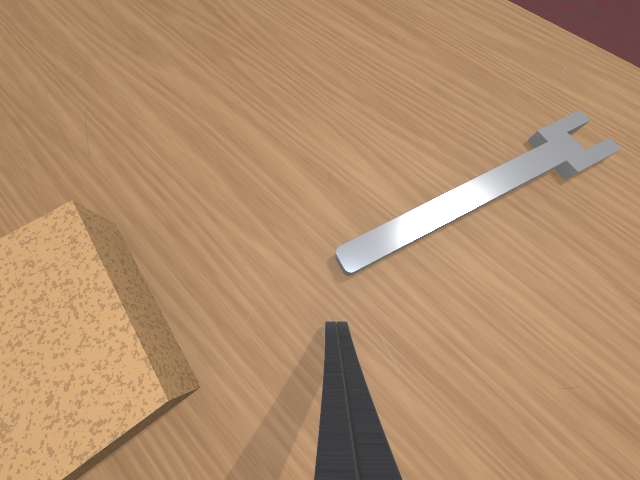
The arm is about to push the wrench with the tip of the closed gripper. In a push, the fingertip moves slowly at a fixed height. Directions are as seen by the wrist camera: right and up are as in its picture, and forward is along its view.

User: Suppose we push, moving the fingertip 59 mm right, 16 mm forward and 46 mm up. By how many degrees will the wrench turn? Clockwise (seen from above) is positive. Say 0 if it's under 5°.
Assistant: 0

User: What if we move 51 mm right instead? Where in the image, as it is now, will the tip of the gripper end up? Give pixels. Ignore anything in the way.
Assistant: (444, 327)

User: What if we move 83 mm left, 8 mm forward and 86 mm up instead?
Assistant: (167, 149)
